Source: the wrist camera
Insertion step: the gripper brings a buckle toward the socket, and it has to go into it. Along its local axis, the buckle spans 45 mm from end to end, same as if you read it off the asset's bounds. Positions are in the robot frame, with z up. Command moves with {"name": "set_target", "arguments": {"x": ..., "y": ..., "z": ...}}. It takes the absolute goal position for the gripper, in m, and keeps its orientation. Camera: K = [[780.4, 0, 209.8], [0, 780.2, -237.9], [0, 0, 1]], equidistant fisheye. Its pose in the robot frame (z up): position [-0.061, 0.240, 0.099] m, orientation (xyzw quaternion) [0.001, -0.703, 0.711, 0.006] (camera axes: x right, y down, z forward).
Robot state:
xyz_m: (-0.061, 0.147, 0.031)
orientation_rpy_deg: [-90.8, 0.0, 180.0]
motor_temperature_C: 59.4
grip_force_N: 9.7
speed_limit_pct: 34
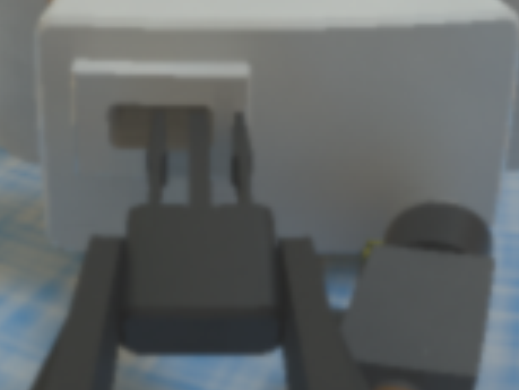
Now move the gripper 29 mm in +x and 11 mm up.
{"name": "set_target", "arguments": {"x": -0.032, "y": 0.147, "z": 0.042}}

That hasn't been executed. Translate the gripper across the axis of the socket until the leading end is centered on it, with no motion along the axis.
{"name": "set_target", "arguments": {"x": -0.054, "y": 0.147, "z": 0.031}}
